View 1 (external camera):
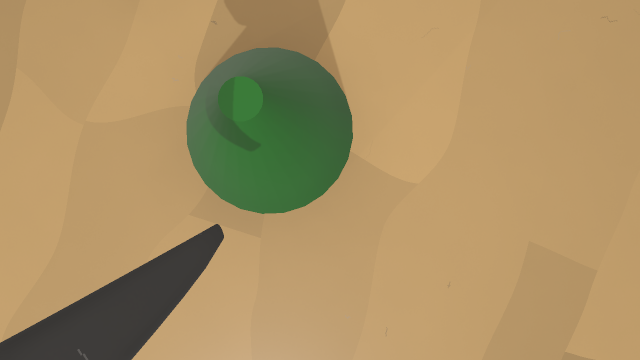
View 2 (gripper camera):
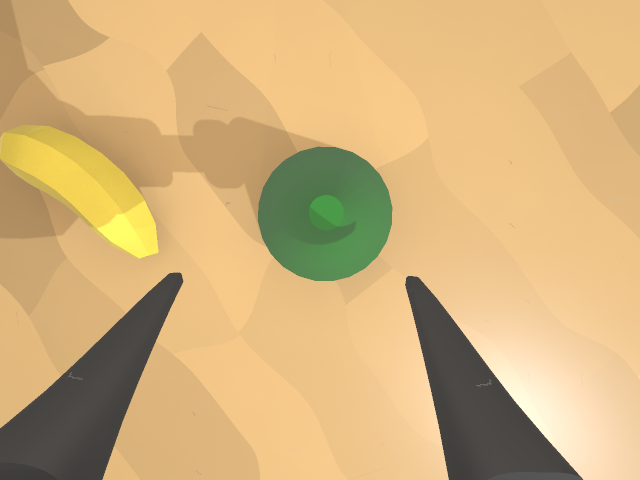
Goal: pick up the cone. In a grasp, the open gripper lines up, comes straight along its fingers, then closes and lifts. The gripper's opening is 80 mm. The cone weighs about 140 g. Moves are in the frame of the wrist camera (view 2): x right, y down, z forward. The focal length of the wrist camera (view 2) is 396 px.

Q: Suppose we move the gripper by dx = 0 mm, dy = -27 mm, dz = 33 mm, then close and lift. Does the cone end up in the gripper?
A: Yes

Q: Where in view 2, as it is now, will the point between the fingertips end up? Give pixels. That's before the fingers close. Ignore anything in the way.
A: (299, 209)

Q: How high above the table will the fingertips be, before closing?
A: 59 mm

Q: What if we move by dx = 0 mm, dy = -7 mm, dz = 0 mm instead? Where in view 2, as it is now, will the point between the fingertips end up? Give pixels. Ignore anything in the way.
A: (293, 258)

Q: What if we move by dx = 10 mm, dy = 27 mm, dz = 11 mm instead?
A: (321, 347)
